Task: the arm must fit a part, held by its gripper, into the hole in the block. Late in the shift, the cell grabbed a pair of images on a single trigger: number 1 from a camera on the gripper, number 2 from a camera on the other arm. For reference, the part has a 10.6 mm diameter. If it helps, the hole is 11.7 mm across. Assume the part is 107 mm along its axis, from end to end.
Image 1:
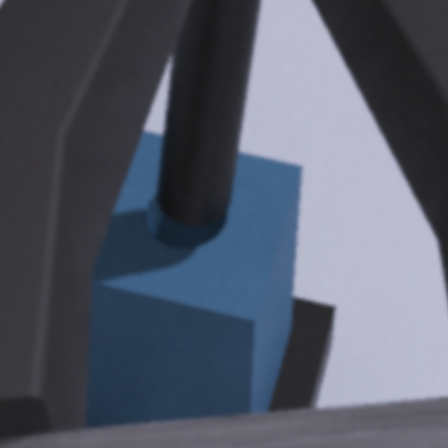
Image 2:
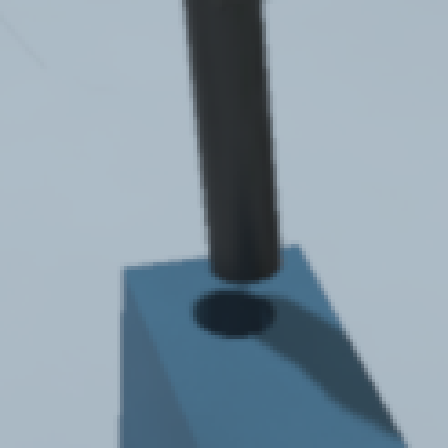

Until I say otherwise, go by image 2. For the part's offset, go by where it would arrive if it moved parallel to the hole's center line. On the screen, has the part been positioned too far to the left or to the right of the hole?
It has been positioned too far to the right.
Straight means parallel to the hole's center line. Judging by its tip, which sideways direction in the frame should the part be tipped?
Left
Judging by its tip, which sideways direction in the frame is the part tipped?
Right
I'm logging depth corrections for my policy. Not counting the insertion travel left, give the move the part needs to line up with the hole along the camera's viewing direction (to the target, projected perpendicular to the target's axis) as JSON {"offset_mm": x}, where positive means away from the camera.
{"offset_mm": -2.4}
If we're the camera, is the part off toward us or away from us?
away from us
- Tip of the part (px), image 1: [193, 196]
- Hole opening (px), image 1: [185, 212]
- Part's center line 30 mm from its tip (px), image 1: [215, 32]
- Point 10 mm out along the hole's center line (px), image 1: [185, 167]
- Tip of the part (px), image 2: [246, 264]
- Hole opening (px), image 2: [233, 312]
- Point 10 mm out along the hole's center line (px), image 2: [236, 255]
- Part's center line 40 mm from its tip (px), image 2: [223, 11]
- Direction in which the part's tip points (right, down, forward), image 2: [0.09, 0.81, 0.59]
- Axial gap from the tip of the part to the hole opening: 6.9 mm
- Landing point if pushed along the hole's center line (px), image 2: [243, 303]
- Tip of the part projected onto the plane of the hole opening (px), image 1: [193, 227]
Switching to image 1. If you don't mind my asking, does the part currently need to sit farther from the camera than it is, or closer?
farther
